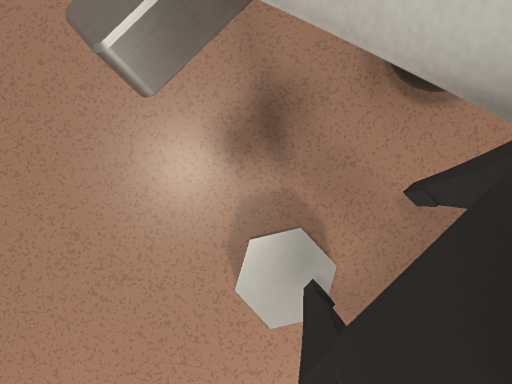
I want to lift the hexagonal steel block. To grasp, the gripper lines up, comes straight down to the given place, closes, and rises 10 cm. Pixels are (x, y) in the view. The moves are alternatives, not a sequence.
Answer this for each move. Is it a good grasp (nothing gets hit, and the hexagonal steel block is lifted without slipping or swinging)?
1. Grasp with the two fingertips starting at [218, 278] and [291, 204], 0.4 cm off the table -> No.
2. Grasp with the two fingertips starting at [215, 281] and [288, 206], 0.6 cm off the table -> No.
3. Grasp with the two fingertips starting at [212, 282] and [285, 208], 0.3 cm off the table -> No.
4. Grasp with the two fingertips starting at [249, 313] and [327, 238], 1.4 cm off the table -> Yes.
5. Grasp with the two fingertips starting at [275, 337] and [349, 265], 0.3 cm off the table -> No.
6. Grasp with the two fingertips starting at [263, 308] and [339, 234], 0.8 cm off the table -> No.
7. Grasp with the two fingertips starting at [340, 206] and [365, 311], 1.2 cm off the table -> No.
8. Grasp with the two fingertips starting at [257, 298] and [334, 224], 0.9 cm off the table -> No.
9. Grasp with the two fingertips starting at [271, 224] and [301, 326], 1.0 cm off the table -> Yes.
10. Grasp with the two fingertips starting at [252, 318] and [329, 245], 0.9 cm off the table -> Yes.
